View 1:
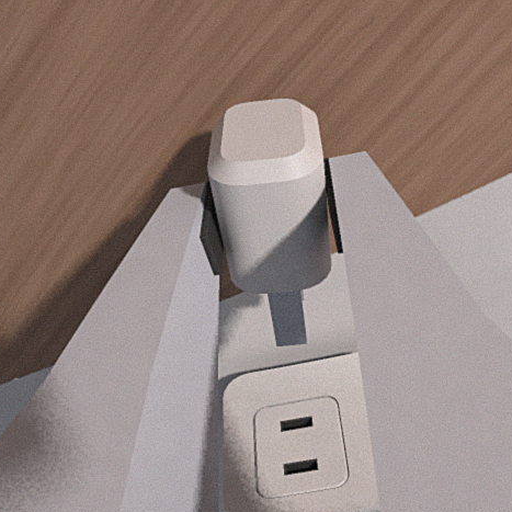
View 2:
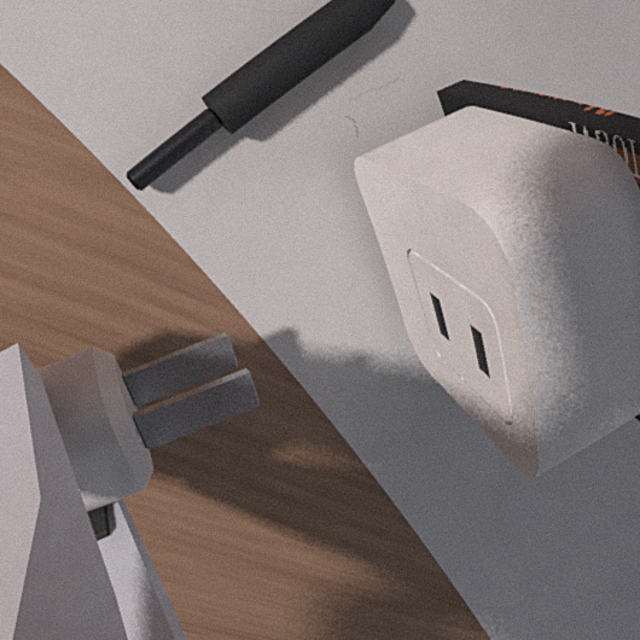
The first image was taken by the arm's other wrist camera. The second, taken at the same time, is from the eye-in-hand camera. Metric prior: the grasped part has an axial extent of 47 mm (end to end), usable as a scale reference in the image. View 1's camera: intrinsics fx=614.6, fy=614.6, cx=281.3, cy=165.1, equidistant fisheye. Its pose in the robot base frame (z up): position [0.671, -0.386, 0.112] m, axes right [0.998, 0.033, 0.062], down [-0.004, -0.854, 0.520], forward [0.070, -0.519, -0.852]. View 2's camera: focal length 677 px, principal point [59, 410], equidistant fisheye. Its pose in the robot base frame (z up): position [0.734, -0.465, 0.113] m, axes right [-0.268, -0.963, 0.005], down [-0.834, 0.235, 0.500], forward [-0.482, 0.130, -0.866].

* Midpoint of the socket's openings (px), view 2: [459, 333]
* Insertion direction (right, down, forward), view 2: [0.87, -0.43, -0.24]
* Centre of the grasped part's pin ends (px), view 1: [290, 321]

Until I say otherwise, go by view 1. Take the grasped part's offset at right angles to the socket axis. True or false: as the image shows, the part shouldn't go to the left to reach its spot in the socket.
False
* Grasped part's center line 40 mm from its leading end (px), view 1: [268, 164]

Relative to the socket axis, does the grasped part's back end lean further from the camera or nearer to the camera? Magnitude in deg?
Nearer, 2°

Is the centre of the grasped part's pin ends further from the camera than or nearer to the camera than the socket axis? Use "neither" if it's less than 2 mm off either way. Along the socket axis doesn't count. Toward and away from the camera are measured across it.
Further

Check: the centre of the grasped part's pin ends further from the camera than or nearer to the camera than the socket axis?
Further
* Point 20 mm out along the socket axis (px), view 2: [348, 389]
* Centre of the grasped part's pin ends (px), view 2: [243, 366]
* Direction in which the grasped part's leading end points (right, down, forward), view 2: [0.92, -0.36, -0.18]

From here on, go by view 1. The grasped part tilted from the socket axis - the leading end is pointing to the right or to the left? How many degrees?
Left, 6°

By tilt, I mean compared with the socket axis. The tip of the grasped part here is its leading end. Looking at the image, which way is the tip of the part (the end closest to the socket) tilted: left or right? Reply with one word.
left
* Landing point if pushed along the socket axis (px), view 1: [317, 407]
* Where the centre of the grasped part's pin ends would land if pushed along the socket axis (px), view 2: [420, 278]
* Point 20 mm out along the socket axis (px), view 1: [280, 398]
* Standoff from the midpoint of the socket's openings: 32.8 mm
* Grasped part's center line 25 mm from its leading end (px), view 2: [97, 424]
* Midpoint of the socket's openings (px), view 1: [298, 444]

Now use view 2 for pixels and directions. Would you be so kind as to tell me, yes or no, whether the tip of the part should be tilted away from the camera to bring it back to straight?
No

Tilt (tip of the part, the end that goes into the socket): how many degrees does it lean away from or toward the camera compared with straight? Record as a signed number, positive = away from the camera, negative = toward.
4°

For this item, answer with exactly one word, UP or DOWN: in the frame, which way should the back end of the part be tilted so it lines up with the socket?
DOWN

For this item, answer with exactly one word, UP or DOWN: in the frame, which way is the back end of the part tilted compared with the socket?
UP
